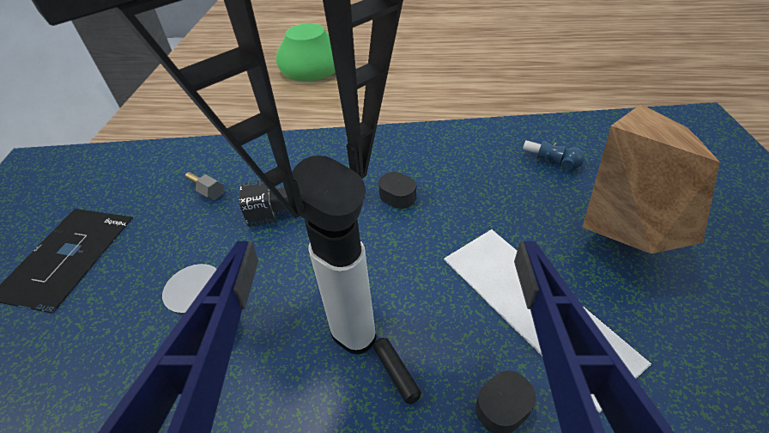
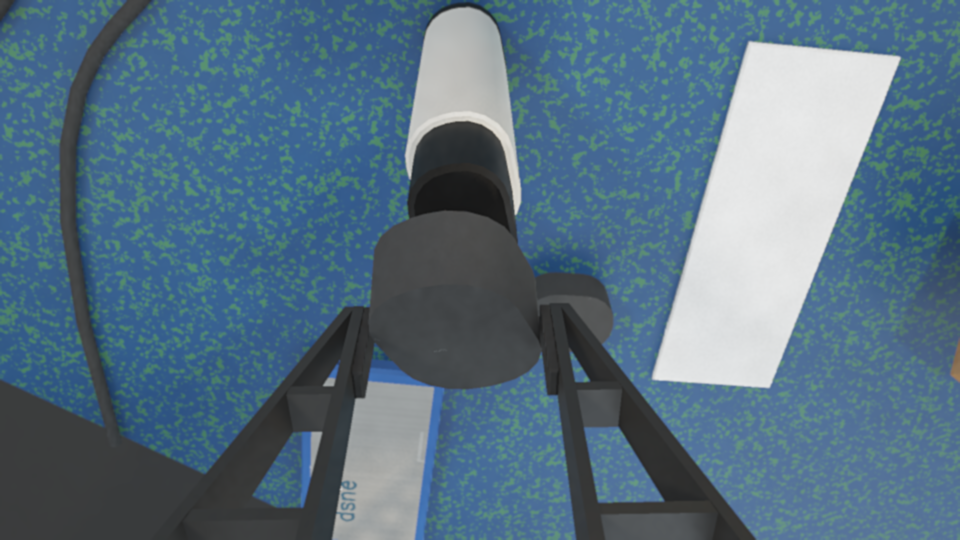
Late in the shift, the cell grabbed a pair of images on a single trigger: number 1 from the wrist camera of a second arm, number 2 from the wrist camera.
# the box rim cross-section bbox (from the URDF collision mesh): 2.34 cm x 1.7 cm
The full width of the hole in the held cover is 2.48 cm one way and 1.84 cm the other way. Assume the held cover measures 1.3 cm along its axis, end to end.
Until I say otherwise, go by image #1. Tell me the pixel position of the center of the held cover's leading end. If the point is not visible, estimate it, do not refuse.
(325, 202)
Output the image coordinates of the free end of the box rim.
(331, 220)
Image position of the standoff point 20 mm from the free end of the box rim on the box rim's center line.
(323, 185)
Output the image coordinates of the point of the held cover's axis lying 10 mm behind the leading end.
(327, 188)
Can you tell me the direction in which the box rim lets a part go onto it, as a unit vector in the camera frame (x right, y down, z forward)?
[0.05, 0.69, 0.72]
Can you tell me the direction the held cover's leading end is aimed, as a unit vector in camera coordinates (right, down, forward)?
[-0.19, 0.48, 0.86]
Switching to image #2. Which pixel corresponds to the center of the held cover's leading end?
(456, 270)
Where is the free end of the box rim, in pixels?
(463, 227)
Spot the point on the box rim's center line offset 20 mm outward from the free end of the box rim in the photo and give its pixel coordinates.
(462, 295)
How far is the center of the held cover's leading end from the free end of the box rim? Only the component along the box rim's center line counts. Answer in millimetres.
12.2 mm
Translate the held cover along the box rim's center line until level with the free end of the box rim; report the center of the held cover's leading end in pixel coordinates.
(457, 231)
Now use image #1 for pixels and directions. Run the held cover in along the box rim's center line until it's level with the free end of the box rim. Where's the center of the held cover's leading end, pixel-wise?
(330, 223)
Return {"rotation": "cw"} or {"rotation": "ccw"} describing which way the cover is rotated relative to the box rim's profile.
{"rotation": "ccw"}
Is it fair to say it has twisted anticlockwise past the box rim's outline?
Yes
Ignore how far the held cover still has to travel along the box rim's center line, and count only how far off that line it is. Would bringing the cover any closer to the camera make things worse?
Yes
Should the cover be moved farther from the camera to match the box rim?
Yes
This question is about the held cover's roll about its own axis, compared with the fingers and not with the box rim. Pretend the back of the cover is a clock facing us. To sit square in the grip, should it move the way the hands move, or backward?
It should move the way the hands move, 21°.
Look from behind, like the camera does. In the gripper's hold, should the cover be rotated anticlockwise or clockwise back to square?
It should be rotated clockwise by 21 degrees.
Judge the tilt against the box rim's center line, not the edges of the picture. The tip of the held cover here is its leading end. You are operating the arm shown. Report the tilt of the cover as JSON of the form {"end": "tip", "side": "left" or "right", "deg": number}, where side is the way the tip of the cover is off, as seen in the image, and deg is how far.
{"end": "tip", "side": "left", "deg": 10}
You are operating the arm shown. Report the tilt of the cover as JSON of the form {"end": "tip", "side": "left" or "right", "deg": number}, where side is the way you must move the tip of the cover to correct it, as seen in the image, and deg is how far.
{"end": "tip", "side": "right", "deg": 10}
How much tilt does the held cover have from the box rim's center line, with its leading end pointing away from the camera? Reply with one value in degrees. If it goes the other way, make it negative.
+18
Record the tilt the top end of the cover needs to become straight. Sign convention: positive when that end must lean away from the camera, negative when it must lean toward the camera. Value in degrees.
18°
